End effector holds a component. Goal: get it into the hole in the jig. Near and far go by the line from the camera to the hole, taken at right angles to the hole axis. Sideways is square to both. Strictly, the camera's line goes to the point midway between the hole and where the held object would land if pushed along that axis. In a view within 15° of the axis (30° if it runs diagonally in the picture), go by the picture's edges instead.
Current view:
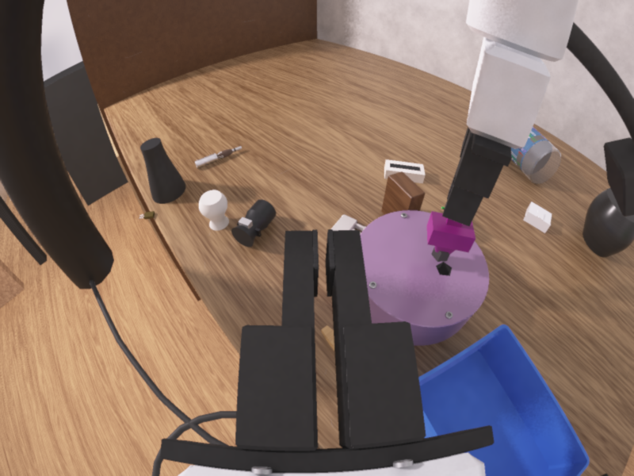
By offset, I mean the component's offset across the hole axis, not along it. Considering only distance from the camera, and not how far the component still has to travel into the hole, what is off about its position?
It is too far from the camera
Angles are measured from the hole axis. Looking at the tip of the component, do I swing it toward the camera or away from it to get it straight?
Away
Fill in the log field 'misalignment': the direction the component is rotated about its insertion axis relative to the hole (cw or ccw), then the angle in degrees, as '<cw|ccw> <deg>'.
ccw 14
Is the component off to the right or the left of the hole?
It's off to the left.
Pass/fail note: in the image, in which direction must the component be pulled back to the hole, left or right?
Right
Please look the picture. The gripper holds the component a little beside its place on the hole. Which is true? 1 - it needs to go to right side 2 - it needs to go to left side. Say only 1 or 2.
1
